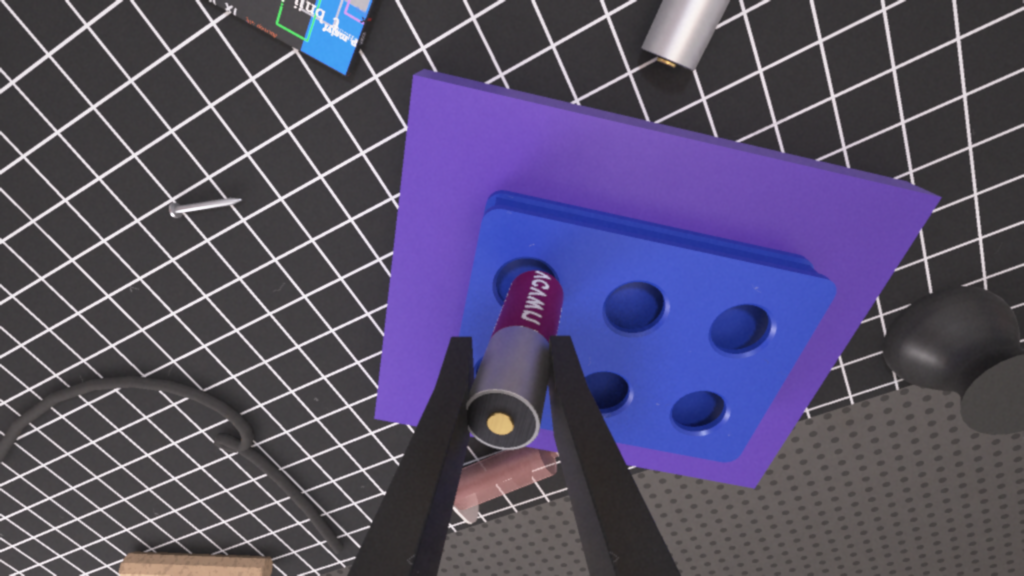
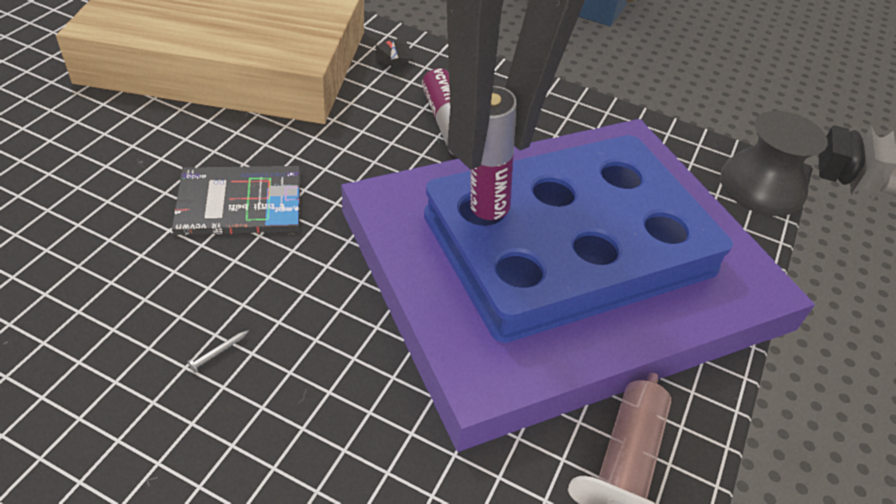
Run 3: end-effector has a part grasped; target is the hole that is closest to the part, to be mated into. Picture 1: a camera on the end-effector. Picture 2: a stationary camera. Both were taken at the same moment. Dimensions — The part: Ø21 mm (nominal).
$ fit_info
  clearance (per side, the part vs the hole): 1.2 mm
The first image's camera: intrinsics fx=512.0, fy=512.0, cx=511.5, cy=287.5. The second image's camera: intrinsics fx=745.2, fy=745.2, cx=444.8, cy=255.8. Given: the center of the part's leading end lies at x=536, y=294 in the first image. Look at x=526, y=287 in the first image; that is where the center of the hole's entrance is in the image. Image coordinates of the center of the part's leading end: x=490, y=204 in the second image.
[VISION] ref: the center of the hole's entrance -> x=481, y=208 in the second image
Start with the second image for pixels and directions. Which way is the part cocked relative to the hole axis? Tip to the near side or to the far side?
far side
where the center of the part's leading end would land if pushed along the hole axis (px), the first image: x=536, y=292
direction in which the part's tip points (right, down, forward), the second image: [0.03, 0.61, 0.79]
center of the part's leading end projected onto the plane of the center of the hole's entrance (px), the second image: x=490, y=207
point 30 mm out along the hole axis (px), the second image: x=488, y=164
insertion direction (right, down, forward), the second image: [-0.08, 0.67, 0.73]
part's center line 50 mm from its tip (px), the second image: x=492, y=134
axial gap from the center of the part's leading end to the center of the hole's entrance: 2.0 mm

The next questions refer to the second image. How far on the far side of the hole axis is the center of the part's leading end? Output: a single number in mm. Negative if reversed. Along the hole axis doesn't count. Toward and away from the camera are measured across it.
1.3

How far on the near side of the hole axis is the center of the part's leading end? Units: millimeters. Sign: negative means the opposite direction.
-1.3

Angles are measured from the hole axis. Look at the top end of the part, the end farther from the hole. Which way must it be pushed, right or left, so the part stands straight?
Right
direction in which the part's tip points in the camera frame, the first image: [0.18, -0.47, 0.87]
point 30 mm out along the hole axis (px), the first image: x=525, y=329
